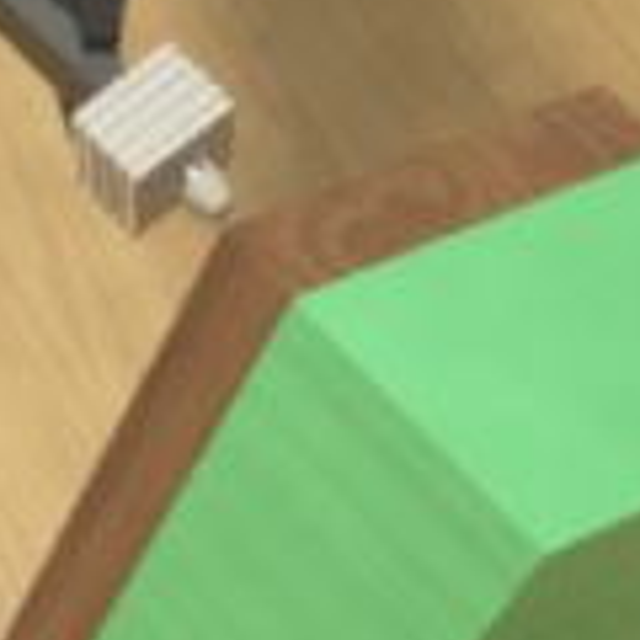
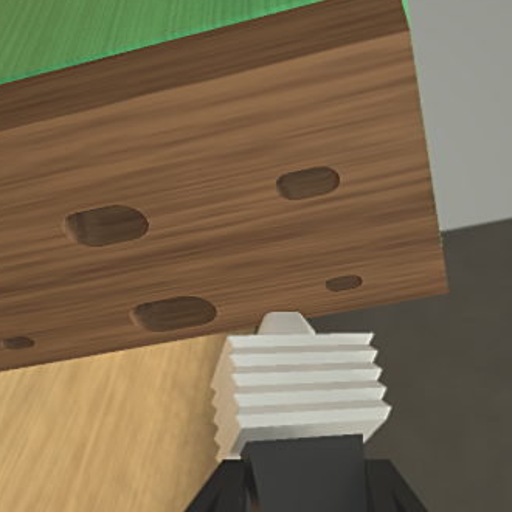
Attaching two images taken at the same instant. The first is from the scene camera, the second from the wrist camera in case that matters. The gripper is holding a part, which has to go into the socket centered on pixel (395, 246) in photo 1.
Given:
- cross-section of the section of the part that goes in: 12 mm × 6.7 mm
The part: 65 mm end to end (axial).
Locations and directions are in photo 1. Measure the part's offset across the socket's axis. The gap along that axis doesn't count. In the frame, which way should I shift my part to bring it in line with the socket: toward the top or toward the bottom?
top
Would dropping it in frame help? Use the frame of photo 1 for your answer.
No
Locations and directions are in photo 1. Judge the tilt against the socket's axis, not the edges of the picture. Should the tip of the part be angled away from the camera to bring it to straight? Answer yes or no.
no
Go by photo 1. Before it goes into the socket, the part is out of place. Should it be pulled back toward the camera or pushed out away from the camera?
Pushed out
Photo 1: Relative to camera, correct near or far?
Far
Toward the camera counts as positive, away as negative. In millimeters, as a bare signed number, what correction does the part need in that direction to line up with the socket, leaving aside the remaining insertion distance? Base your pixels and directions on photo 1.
-2.4
